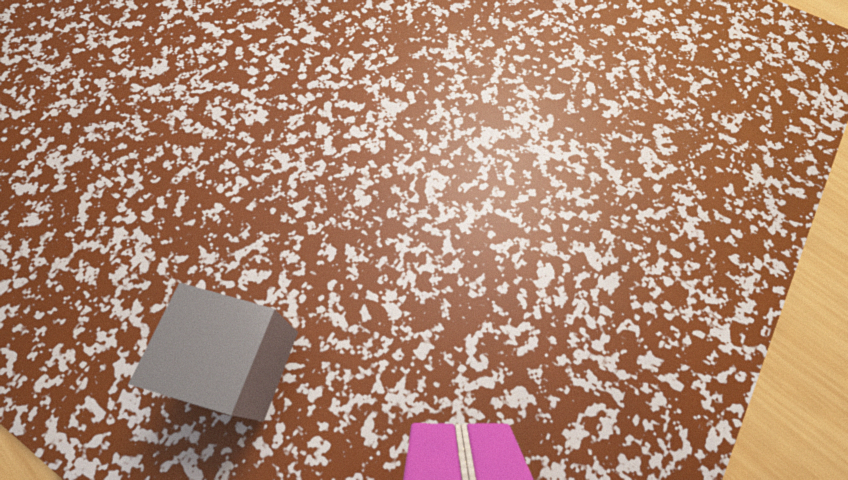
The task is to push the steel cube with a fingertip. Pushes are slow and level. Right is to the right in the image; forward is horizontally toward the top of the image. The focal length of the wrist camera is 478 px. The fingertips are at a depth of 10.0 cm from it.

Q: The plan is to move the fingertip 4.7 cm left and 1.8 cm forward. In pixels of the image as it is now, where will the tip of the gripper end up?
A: [245, 361]

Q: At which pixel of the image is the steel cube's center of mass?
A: [223, 354]

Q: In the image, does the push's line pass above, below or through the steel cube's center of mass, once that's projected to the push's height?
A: Through it

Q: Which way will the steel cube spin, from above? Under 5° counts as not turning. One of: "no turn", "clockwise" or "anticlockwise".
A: no turn

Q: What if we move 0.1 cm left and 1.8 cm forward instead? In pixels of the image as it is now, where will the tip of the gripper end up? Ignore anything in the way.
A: [452, 362]
